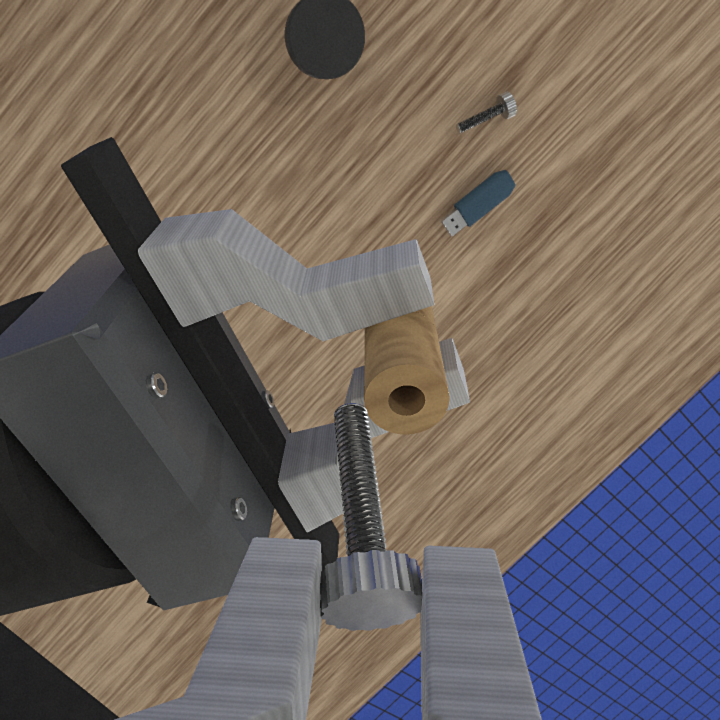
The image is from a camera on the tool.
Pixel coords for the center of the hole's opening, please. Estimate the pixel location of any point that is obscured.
(406, 400)
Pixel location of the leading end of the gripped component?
(350, 412)
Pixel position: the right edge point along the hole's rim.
(425, 400)
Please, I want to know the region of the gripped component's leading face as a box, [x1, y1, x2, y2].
[334, 402, 367, 423]
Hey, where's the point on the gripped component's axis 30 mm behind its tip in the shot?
(369, 580)
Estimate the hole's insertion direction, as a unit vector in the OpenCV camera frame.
[0.01, -0.52, 0.85]
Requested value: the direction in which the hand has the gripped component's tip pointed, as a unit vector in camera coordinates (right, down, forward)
[-0.10, -0.73, 0.67]
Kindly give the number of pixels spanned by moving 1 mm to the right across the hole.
5.5
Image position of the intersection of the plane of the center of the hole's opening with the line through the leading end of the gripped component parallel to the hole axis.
(351, 392)
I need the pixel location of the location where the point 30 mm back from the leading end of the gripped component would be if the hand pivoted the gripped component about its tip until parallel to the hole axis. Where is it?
(345, 546)
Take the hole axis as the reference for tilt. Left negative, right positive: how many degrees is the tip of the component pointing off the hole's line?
-6°
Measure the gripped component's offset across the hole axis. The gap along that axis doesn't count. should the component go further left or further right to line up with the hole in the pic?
further right
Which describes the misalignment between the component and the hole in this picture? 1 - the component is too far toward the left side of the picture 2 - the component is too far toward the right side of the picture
1
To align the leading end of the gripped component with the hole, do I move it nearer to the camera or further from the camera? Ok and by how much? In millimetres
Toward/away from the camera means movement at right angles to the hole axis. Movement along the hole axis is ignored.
Further, 2.2 mm
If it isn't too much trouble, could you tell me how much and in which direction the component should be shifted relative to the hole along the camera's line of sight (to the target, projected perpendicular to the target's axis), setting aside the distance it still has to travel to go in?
2.2 mm away from the camera
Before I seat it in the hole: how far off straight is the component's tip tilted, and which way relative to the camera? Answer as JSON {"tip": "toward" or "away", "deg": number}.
{"tip": "toward", "deg": 16}
